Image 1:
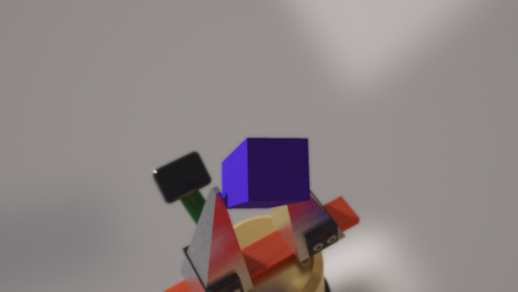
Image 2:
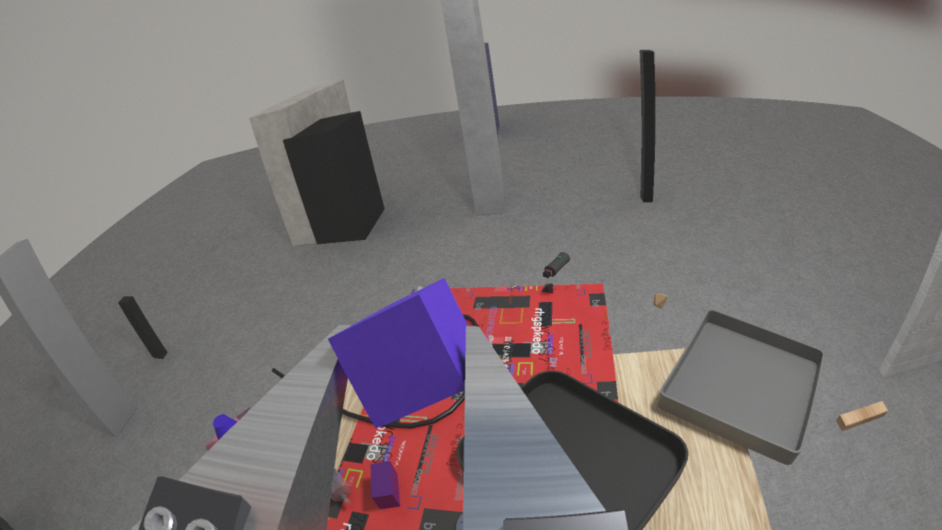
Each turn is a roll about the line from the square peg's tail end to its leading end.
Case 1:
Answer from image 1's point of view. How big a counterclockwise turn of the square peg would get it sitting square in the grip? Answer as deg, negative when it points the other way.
+26
